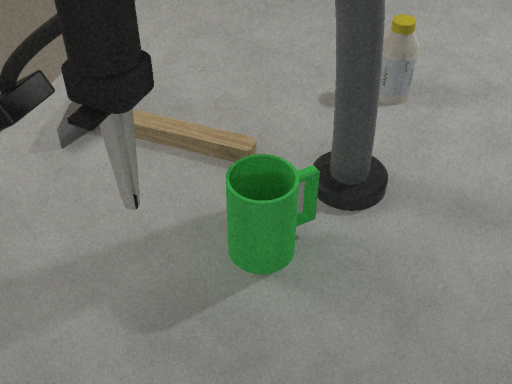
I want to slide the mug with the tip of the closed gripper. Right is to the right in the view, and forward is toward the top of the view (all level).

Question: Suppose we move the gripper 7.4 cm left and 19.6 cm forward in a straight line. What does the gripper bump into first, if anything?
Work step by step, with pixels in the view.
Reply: Path of the gripper's tip: (132, 206) to (92, 88)
Height above the table: 9.4 cm to 9.4 cm
Nothing is in the way.
Answer: Nothing
